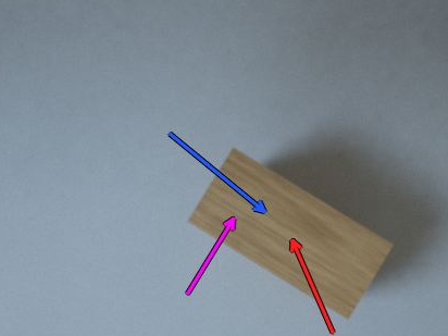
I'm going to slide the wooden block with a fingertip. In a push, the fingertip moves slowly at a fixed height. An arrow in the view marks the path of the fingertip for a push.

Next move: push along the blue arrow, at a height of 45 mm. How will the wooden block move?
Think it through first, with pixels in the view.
The push goes from (170, 134) to (263, 211).
In the view, it goes mostly right.
The center of mass is at (290, 235).
The push's line passes through the center of mass.
Pushing right, through the center of mass, slides it with almost no turn.
Answer: It slides along with almost no turn.
